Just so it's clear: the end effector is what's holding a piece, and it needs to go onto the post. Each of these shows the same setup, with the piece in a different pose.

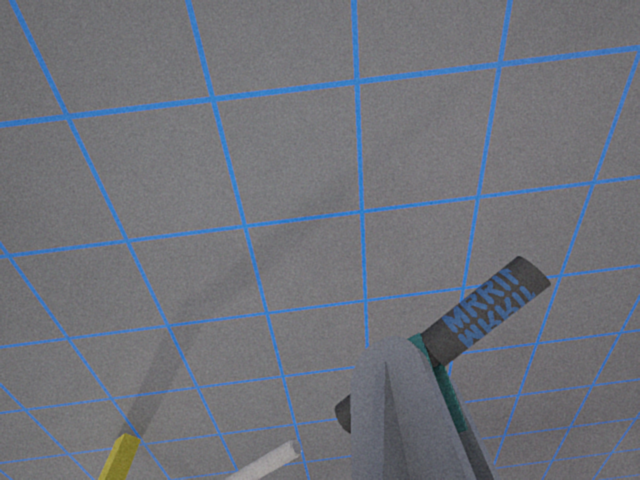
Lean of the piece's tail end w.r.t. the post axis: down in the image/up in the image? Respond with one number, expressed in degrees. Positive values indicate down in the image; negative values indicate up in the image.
-6.7
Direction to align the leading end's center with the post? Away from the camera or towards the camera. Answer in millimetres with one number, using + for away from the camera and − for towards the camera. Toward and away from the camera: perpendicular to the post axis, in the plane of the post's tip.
-2.3
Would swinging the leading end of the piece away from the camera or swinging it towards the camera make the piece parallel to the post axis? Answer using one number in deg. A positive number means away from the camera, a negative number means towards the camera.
4.8
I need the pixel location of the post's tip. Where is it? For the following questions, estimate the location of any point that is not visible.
[296, 446]

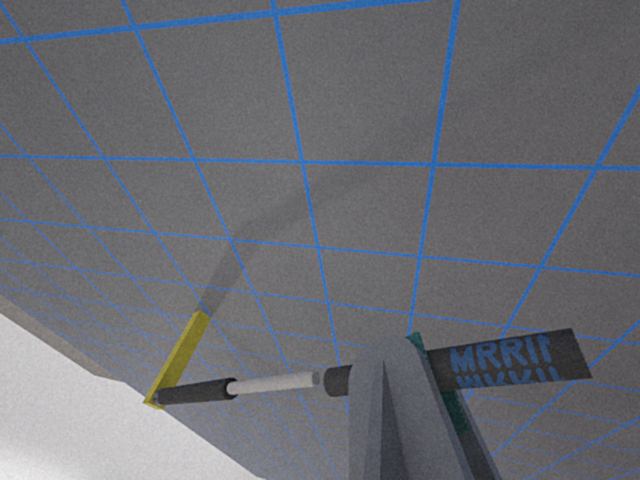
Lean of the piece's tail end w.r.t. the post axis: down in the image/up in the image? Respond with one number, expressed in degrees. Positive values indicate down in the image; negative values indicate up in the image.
-0.5
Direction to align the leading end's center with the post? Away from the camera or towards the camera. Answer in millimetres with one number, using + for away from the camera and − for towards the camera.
-0.5
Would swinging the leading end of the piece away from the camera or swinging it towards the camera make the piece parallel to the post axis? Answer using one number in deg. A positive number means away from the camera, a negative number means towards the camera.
5.7
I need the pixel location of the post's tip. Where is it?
[316, 378]
